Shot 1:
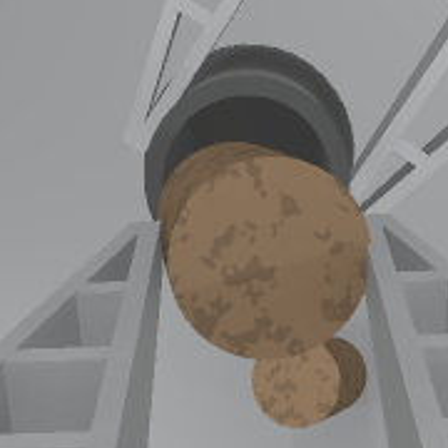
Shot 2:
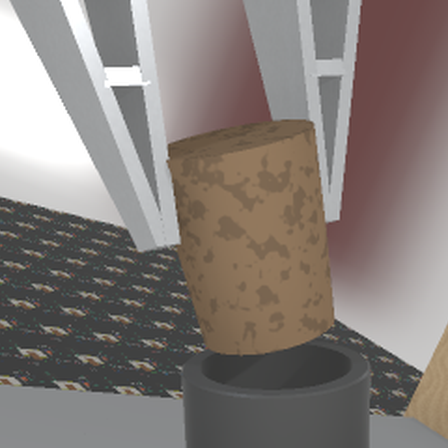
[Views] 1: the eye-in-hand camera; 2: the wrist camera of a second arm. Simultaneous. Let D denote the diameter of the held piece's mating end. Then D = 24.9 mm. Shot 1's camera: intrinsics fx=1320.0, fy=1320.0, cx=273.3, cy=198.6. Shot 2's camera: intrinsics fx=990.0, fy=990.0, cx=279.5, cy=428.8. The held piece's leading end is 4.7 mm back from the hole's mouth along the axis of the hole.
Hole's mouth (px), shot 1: [246, 179]
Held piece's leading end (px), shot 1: [232, 216]
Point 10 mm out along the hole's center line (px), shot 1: [246, 186]
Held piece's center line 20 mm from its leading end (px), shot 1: [254, 241]
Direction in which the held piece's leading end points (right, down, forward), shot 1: [-0.18, -0.16, 0.97]
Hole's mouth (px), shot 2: [276, 364]
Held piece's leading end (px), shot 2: [269, 328]
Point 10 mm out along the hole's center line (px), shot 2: [274, 306]
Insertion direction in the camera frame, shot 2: [0.02, 0.93, 0.37]
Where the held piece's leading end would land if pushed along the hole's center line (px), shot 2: [269, 355]
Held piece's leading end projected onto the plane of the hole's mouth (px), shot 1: [233, 212]

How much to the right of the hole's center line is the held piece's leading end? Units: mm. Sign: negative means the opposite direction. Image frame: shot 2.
-1.0

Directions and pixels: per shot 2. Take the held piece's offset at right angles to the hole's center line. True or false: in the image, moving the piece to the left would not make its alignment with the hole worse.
False

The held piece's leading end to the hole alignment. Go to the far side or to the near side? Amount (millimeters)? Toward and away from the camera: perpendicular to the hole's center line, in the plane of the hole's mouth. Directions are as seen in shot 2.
5.5 mm to the near side

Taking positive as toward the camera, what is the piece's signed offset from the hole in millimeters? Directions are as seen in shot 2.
-5.5 mm

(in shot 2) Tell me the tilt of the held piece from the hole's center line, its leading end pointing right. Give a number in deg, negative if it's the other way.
9

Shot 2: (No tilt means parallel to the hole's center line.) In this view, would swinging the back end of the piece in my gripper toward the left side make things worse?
Yes

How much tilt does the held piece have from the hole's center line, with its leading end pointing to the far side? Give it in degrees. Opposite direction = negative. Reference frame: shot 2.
4

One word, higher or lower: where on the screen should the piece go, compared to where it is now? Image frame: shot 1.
higher

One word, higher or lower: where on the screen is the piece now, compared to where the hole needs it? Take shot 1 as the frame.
lower
